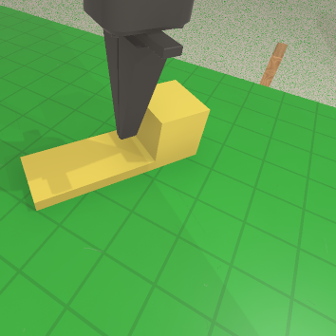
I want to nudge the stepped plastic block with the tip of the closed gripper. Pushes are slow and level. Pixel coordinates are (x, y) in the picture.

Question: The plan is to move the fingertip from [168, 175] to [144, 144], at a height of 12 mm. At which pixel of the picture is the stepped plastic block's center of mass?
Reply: [143, 134]

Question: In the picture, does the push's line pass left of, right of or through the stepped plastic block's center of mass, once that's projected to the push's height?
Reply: Through it

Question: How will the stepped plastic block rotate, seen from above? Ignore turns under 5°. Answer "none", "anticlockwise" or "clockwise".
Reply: none
